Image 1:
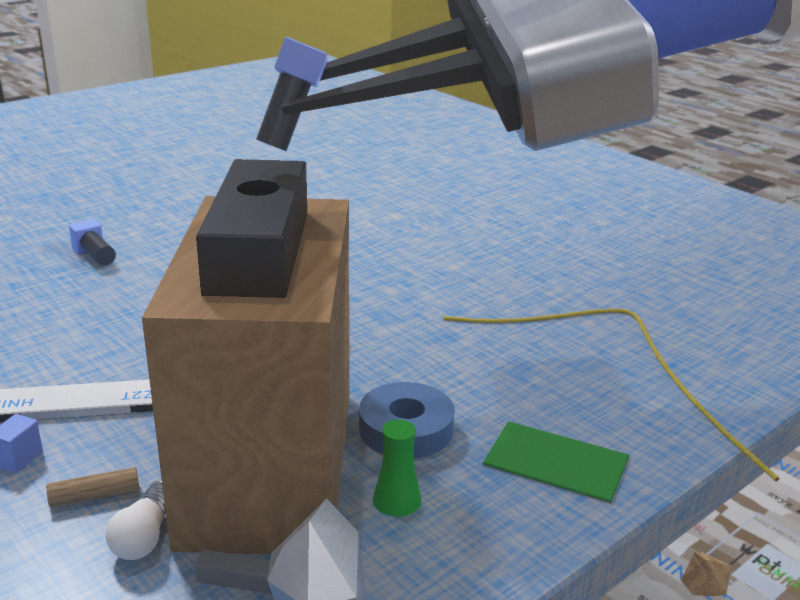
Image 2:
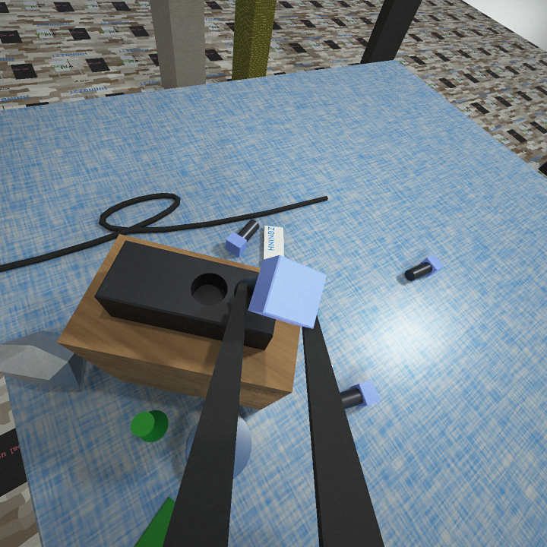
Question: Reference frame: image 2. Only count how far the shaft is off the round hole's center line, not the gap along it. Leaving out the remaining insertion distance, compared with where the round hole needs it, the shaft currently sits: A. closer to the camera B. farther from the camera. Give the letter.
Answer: A
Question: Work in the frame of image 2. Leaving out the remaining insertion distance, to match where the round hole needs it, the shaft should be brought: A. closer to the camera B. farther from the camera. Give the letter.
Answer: B
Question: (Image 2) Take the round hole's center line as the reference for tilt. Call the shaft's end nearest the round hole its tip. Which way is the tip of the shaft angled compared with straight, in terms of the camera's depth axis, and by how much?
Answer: Away from the camera, 24°
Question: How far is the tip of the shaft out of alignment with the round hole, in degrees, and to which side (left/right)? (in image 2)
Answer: 16 degrees, left
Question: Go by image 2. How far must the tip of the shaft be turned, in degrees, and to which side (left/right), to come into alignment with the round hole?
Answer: 16 degrees, right
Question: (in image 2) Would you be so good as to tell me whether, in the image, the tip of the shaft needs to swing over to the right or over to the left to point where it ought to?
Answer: It needs to swing 16° over to the right.
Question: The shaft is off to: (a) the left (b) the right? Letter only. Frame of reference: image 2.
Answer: b
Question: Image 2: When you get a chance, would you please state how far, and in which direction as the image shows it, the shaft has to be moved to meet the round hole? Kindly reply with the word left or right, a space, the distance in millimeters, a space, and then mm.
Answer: left 19.4 mm
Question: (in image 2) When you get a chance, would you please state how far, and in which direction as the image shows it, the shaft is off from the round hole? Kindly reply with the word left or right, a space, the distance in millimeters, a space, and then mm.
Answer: right 19.4 mm
